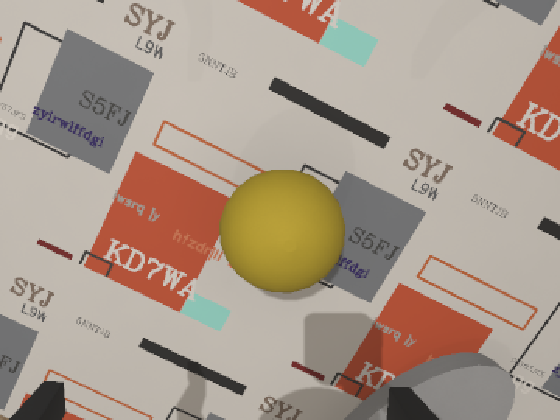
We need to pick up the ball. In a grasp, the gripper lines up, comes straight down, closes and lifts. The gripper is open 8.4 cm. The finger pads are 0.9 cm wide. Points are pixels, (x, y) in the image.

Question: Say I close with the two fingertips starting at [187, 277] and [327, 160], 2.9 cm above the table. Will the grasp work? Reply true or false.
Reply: true
